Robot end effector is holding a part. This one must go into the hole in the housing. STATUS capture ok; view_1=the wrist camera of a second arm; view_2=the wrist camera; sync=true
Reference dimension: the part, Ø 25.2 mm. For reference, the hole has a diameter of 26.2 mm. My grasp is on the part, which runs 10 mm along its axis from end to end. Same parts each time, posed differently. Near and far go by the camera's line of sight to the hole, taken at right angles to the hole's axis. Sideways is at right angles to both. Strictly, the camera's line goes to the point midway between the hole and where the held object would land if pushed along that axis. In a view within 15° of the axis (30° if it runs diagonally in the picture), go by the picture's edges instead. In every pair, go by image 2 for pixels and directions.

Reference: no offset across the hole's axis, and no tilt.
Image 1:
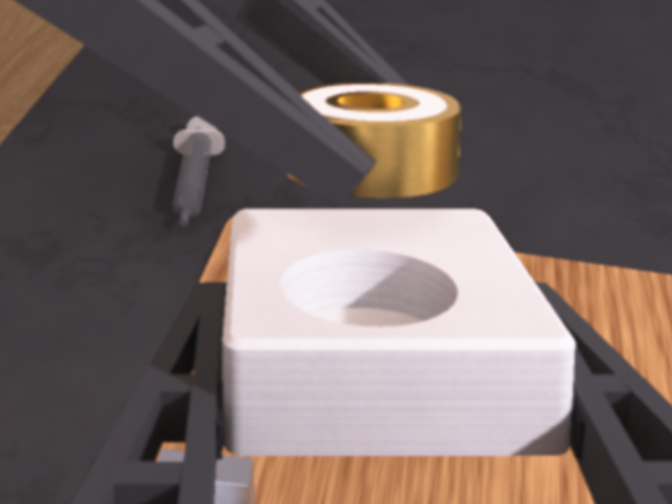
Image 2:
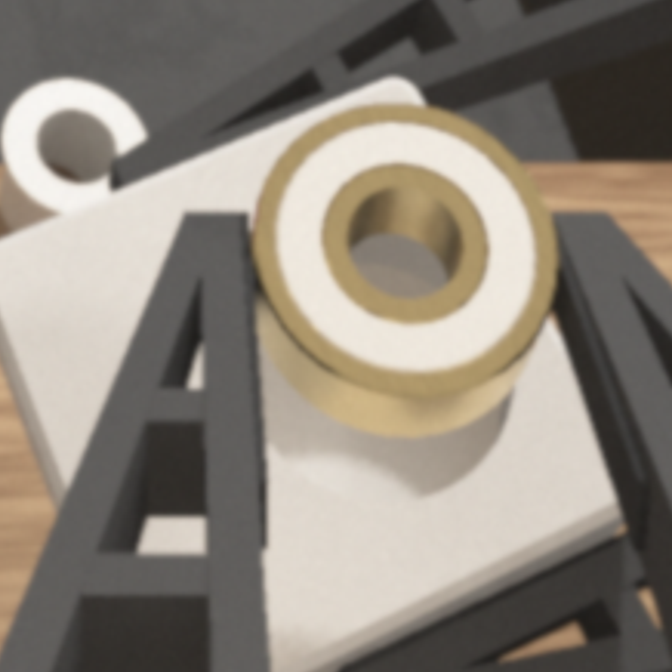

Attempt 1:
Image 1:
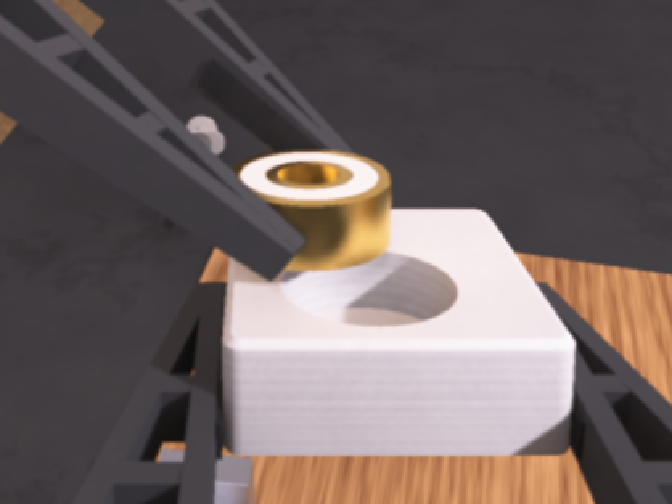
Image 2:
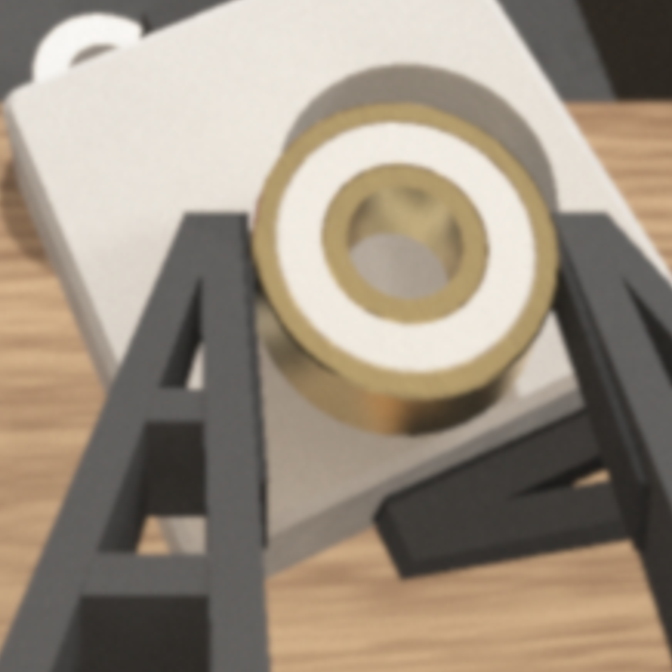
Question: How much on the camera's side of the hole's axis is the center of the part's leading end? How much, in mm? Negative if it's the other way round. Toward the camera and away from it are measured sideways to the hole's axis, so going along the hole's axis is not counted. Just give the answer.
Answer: 11
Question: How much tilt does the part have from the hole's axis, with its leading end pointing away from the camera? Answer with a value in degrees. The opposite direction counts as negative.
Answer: 0
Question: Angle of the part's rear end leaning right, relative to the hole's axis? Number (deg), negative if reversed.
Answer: 1
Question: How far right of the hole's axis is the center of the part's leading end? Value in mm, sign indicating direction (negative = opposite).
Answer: 0
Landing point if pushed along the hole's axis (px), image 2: (389, 305)

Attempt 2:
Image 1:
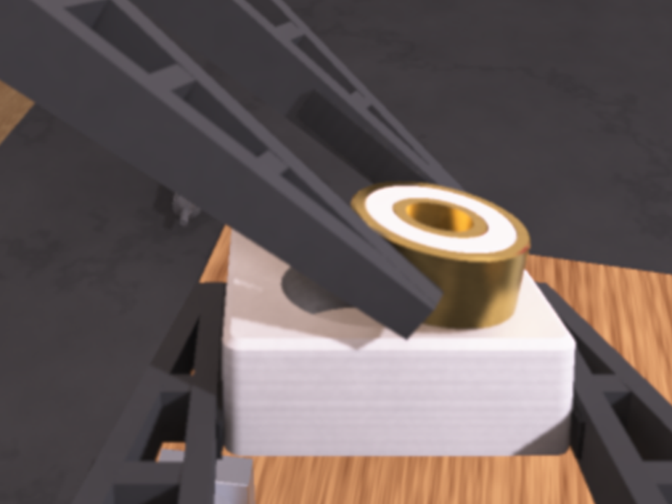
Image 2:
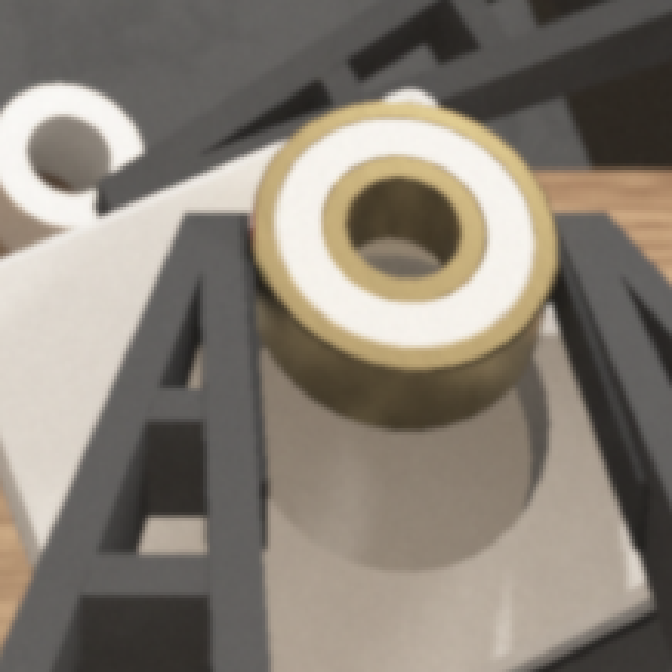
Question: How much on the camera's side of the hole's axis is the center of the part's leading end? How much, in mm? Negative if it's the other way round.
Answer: -9
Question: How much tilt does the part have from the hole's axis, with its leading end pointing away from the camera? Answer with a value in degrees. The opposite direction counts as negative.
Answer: -8
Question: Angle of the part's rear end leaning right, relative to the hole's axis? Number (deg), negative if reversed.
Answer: -3
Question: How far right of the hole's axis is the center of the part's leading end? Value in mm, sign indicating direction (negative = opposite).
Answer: -2
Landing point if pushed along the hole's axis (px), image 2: (392, 299)

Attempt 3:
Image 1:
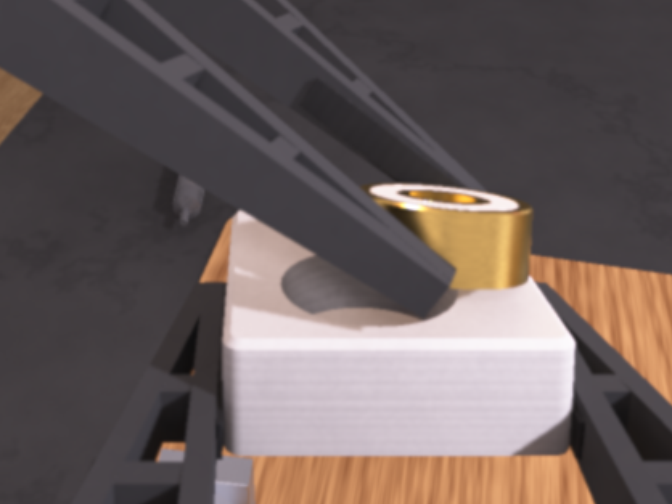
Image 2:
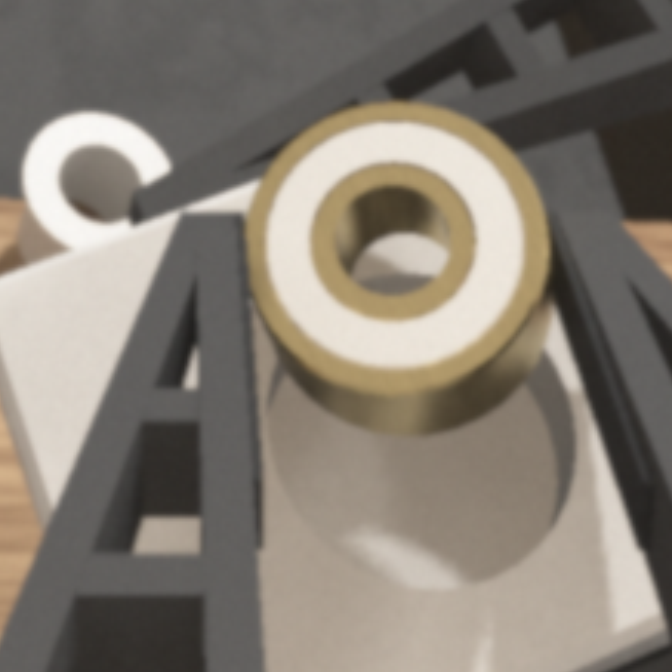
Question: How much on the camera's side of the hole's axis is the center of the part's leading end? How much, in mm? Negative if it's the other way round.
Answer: -9
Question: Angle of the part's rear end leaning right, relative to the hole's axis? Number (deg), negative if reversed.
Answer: -11
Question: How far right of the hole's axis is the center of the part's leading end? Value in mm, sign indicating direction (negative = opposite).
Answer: -4
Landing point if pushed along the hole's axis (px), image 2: (400, 305)

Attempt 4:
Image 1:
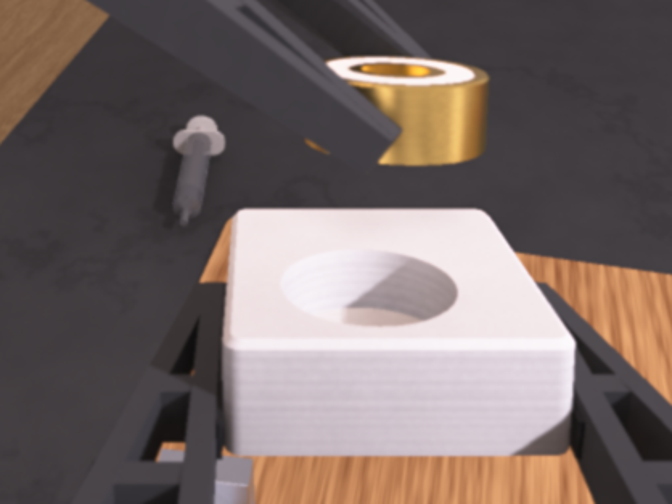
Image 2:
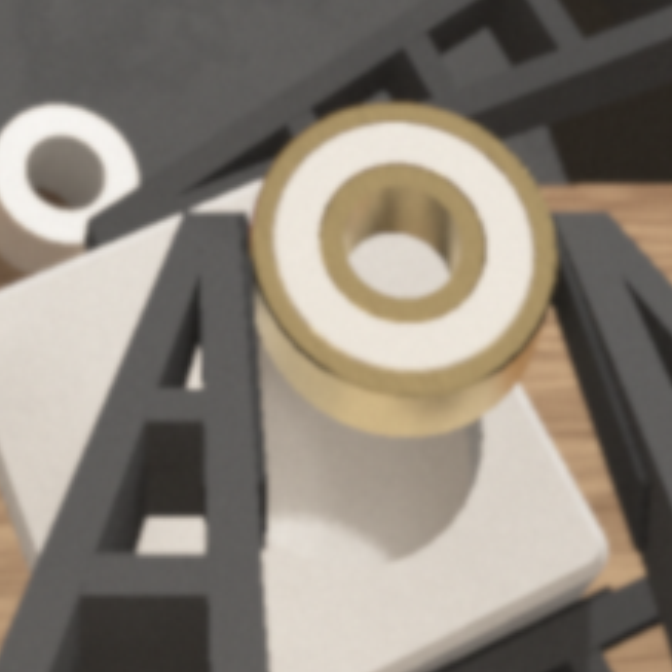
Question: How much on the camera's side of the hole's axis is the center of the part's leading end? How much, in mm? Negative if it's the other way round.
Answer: -5
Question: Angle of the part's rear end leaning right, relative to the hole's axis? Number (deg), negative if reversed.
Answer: -2
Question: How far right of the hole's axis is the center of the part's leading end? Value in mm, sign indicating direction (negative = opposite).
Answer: 2
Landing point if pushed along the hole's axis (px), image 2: (373, 375)

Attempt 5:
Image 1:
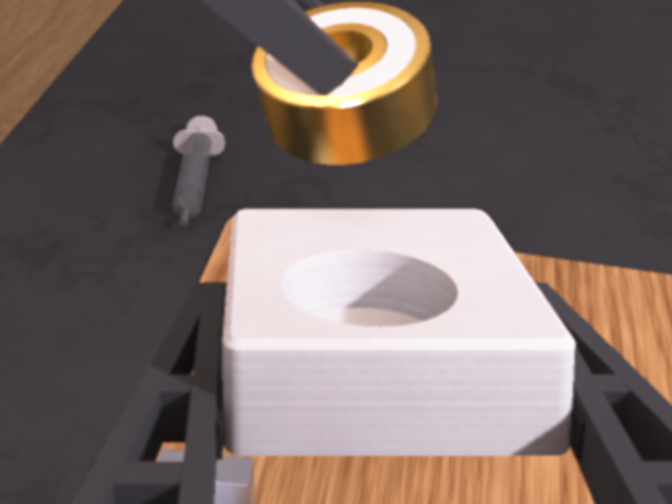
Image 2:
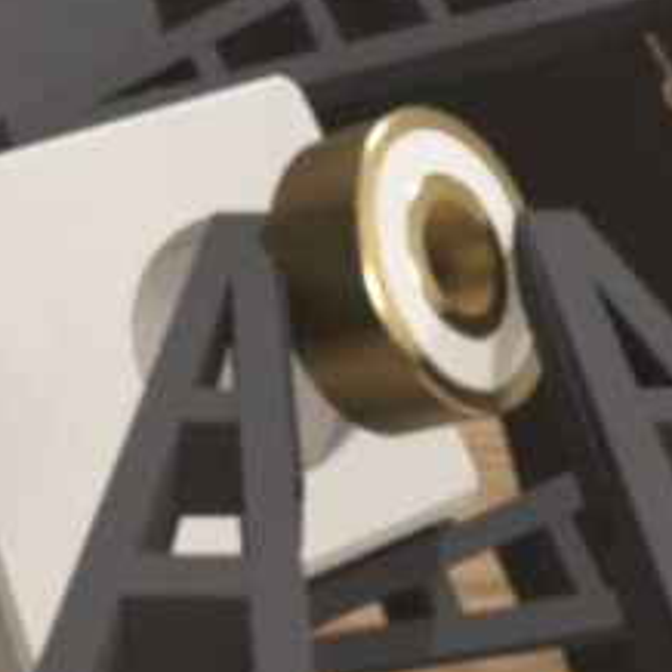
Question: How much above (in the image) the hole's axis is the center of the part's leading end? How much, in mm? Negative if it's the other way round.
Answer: -3
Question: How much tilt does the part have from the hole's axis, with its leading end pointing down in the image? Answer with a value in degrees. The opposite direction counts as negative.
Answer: -2
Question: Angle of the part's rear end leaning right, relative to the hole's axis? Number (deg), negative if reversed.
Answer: 26
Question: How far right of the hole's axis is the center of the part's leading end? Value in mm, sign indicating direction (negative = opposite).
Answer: 0
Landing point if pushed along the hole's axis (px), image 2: (257, 373)
